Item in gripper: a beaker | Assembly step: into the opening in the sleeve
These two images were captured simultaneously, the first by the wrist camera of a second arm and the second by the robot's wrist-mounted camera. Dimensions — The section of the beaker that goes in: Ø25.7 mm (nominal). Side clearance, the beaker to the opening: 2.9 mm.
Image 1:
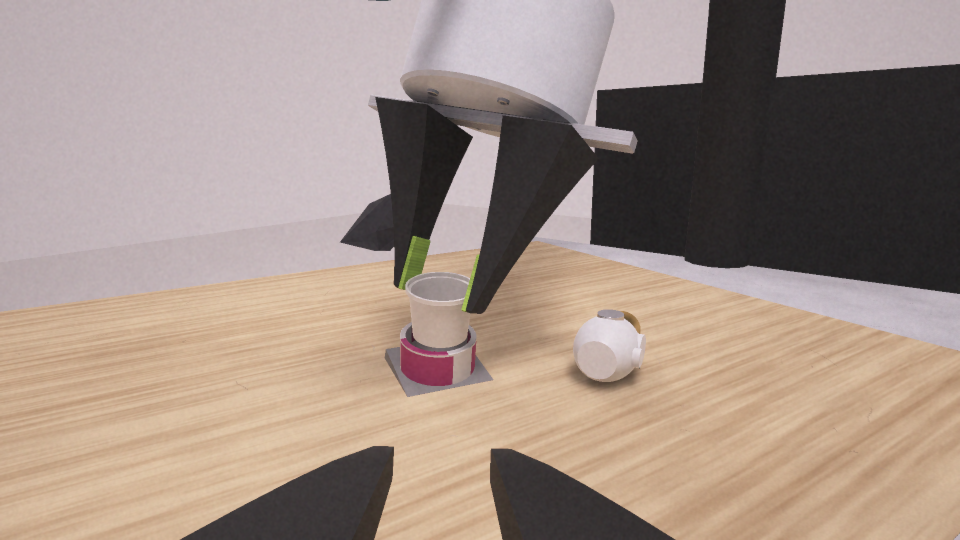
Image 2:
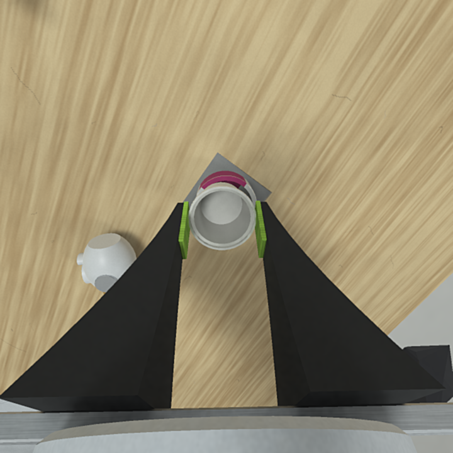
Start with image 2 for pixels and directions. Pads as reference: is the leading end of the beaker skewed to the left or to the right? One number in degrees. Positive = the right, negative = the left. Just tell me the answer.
-1
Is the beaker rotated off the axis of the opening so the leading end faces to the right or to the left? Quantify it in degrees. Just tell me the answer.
0 degrees
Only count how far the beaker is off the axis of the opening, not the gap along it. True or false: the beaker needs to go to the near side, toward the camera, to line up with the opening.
False
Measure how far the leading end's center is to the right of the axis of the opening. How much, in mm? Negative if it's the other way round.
-2
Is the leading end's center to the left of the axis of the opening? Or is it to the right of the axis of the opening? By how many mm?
2 mm left
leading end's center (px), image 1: (440, 333)
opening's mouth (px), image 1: (438, 334)
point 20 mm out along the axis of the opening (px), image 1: (439, 296)
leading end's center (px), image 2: (221, 204)
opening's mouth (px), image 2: (225, 207)
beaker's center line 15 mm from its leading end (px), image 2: (221, 213)
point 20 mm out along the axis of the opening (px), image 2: (227, 219)
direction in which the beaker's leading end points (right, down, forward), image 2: [-0.04, -0.38, 0.92]
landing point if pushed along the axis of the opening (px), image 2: (221, 203)
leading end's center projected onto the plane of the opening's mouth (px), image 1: (440, 338)
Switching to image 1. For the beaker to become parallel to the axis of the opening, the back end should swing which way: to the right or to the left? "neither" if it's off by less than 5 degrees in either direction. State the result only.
neither
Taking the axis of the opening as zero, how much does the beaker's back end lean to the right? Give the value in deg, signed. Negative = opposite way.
0
